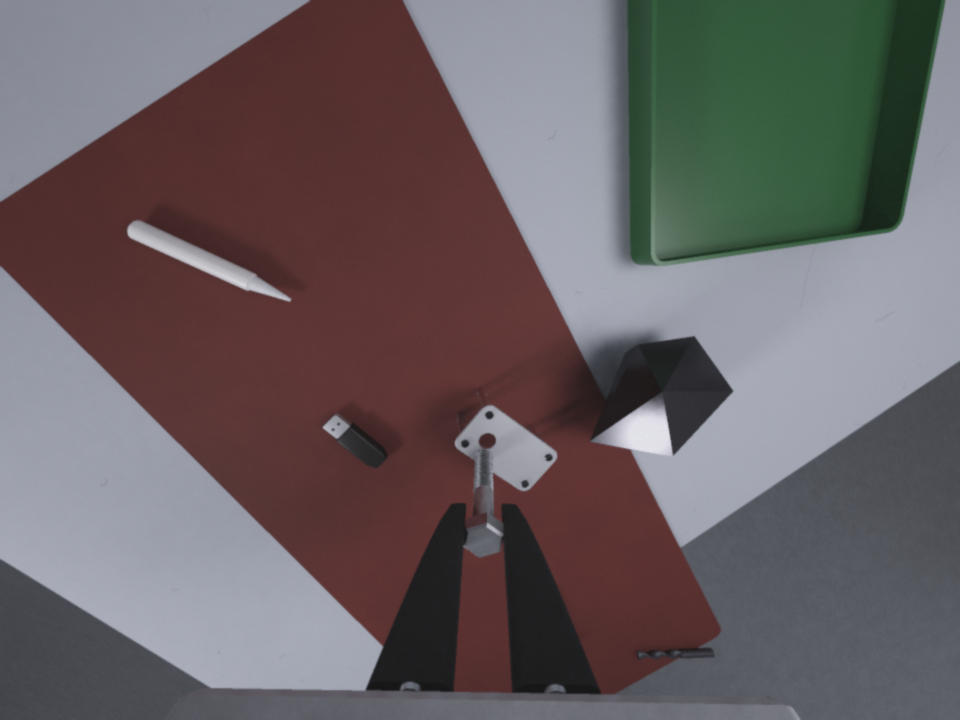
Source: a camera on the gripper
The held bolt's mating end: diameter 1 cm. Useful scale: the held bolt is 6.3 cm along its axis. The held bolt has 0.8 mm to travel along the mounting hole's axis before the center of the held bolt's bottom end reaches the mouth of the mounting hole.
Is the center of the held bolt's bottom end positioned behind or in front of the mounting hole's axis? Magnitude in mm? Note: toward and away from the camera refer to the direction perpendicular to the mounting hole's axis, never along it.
Behind, 8.0 mm

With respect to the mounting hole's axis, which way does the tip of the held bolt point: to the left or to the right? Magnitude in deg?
Right, 8°
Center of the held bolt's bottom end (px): [483, 455]
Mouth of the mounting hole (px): [487, 441]
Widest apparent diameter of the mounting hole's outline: 18 px
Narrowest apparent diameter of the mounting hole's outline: 16 px
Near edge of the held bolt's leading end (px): [481, 448]
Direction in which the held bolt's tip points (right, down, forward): [0.01, -0.30, 0.95]
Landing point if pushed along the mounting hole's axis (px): [483, 455]
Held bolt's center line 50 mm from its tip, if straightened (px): [499, 515]
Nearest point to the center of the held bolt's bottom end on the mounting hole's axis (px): [487, 441]
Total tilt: 8°
